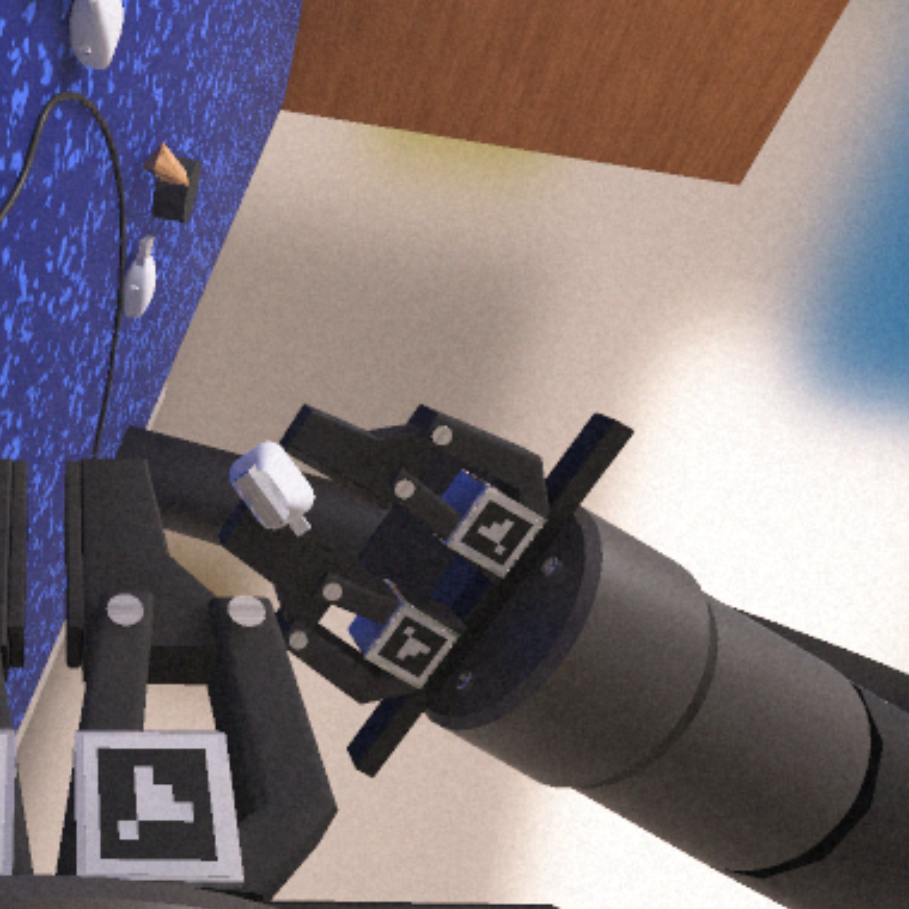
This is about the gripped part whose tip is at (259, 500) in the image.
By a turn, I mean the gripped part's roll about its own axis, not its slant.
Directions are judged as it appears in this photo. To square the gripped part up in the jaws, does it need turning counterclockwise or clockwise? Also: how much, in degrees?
Counterclockwise, 22°
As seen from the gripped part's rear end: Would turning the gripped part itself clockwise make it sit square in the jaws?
Yes
